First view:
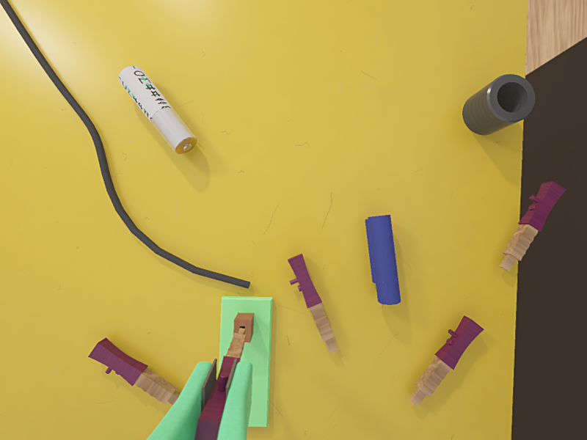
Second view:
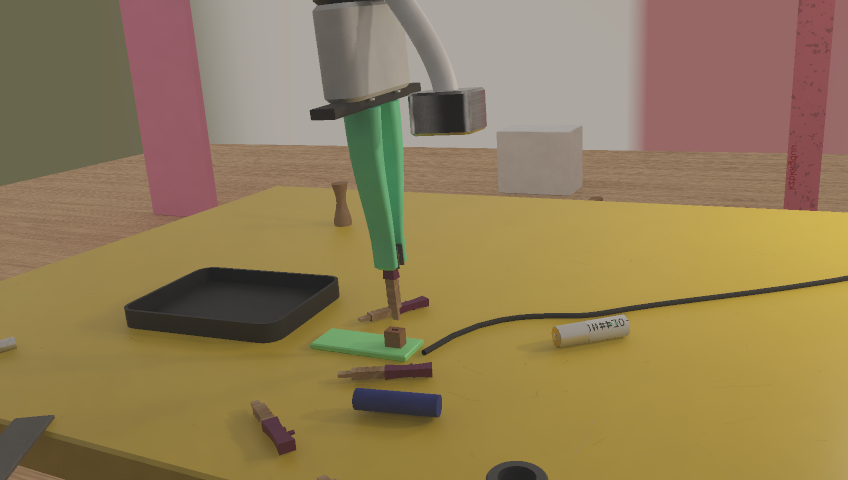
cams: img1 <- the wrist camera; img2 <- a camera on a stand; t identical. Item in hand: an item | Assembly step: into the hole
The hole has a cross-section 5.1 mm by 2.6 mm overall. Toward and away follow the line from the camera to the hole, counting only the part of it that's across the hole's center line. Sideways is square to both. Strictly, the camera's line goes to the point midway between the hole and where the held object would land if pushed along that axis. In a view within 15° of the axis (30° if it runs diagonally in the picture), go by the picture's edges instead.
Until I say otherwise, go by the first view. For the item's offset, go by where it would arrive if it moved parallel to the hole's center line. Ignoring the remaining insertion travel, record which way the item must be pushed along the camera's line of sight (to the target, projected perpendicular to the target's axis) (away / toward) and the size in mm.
Away, 2.7 mm
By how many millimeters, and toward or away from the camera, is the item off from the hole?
2.7 mm toward the camera.
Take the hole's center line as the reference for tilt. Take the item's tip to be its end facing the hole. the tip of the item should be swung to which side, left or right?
right
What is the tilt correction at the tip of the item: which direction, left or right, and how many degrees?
Right, 2.5°
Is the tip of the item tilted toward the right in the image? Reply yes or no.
no
